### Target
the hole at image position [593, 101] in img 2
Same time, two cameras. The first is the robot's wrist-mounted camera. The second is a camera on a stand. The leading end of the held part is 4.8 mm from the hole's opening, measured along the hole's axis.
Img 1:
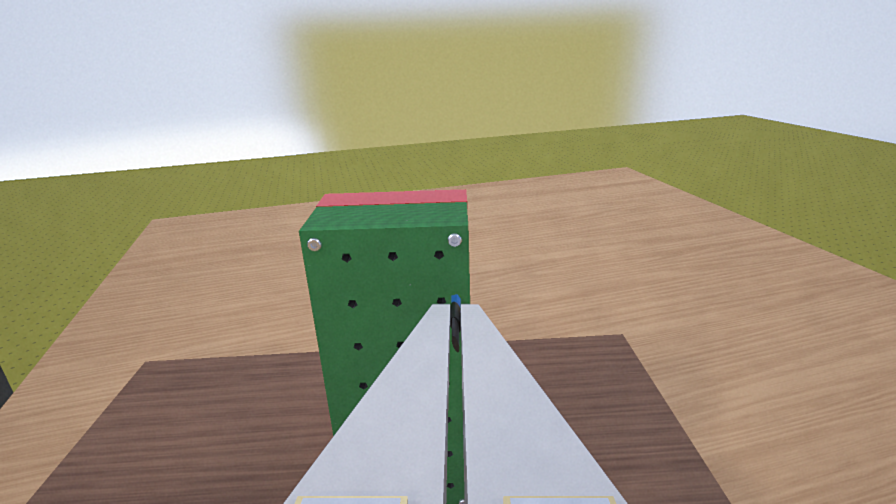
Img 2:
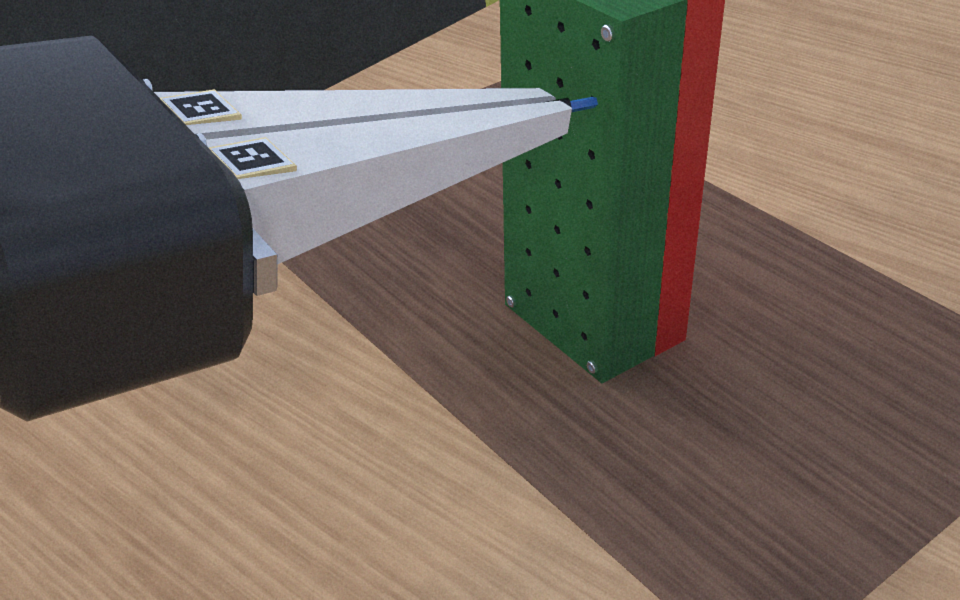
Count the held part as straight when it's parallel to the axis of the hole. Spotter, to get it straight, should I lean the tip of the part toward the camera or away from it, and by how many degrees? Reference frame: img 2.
Toward the camera, 5°
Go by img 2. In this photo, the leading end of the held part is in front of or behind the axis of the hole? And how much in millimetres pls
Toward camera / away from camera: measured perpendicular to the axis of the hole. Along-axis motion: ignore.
7 mm in front
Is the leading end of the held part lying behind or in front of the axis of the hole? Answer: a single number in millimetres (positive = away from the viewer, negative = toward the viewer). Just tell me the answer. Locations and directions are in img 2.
-7
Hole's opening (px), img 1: x=441, y=301
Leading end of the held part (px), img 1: x=455, y=298
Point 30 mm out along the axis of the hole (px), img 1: x=439, y=343
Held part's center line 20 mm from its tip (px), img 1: x=455, y=318
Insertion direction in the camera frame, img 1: [-0.01, -0.41, 0.91]
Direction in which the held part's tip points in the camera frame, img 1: [0.00, -0.26, 0.97]
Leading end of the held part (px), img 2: x=594, y=101
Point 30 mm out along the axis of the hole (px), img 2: x=523, y=128
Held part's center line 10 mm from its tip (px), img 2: x=571, y=106
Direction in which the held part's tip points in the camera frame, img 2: [0.81, -0.24, 0.53]
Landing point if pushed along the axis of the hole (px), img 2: x=605, y=97
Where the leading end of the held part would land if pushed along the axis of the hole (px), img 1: x=455, y=292
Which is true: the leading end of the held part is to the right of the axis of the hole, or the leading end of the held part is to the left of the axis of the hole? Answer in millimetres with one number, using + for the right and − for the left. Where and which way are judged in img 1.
6
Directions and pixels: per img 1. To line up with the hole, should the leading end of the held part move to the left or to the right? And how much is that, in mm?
6 mm left
